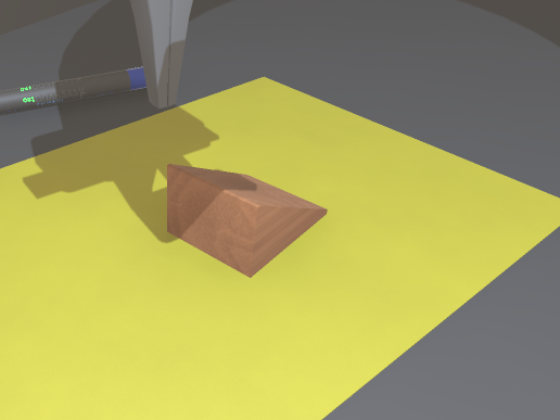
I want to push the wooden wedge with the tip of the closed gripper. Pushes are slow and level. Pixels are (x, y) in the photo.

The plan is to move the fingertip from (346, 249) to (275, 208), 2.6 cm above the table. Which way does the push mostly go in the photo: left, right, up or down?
left

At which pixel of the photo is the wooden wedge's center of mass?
(238, 209)

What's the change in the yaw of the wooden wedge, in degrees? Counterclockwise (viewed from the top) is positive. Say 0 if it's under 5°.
0
